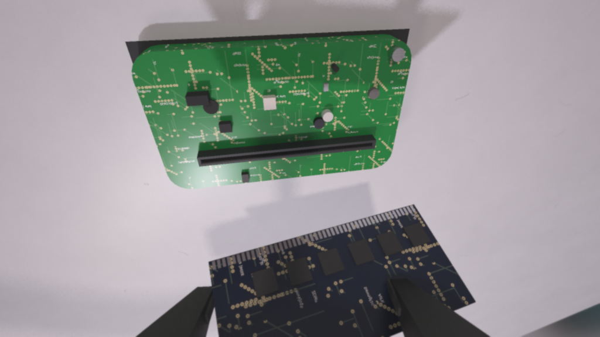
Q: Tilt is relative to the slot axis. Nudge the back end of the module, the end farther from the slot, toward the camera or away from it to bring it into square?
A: Toward the camera
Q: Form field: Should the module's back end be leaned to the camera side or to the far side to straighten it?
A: The back end should be leaned 18° to the camera side.
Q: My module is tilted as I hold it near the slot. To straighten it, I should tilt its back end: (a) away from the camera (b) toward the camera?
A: b
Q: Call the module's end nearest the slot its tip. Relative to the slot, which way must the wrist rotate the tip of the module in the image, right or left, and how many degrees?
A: Right, 5 degrees
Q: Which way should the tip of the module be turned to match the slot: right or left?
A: Right
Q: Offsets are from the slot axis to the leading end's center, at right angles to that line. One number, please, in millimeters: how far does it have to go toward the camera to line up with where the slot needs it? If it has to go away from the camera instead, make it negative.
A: +10 mm
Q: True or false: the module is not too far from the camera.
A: False
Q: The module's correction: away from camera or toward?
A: Toward the camera.
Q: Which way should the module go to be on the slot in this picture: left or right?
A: left
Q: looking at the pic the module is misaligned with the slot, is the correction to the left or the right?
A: to the left
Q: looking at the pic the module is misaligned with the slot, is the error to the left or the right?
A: to the right
